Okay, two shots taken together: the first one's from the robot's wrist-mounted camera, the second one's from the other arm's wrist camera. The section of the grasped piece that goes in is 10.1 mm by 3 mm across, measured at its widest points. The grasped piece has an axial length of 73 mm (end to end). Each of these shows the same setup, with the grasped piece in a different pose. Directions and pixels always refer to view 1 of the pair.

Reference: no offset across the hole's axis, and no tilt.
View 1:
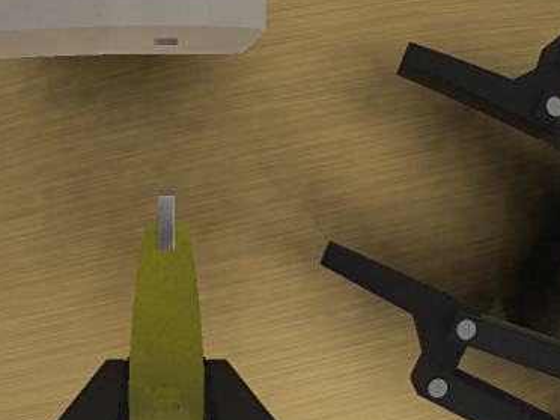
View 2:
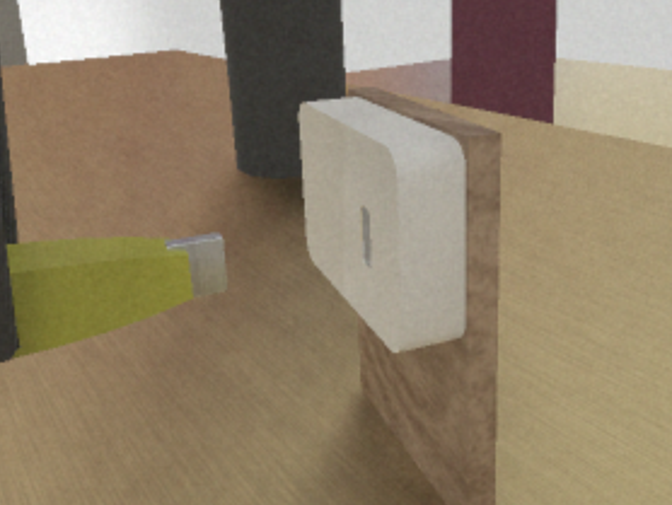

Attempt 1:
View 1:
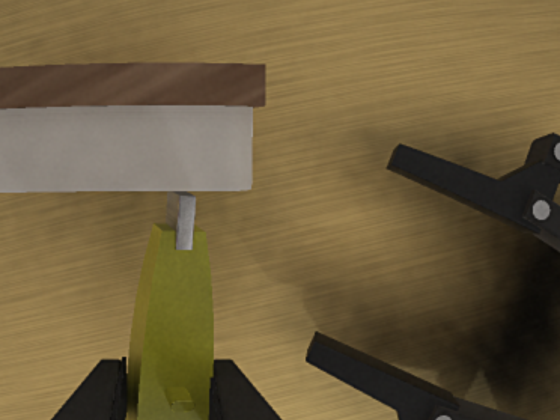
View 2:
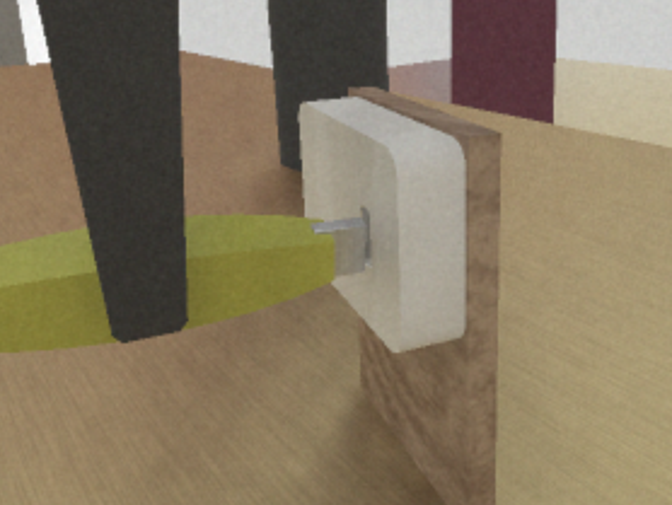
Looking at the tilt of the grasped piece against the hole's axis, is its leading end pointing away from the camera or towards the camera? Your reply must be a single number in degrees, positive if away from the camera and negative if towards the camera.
0
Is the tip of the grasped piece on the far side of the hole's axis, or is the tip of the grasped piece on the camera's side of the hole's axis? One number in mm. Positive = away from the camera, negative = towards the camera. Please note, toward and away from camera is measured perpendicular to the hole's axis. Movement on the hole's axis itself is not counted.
0
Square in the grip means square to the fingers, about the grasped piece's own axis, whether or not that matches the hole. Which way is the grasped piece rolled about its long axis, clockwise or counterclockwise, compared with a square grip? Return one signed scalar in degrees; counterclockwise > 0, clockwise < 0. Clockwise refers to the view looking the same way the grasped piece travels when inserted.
-12
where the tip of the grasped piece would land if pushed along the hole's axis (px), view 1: (181, 179)
